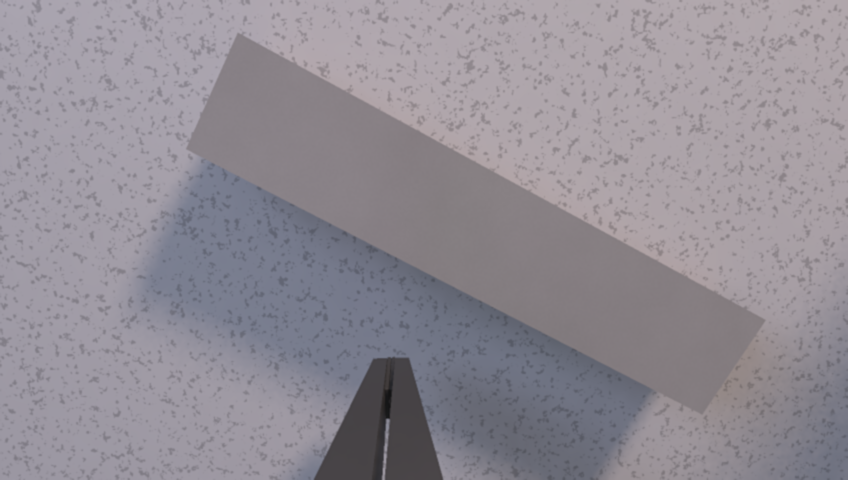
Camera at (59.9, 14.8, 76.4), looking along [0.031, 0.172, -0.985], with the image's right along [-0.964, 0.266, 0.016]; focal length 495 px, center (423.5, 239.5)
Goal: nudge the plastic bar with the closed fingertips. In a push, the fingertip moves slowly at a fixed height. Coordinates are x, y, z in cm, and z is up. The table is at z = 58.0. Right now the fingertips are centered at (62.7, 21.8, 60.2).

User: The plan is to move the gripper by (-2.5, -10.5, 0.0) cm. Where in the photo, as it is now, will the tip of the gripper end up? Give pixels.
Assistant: (375, 43)

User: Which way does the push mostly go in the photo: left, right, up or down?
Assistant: up

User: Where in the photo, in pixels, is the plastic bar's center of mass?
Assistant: (481, 230)

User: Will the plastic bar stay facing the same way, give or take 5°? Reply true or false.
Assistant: false
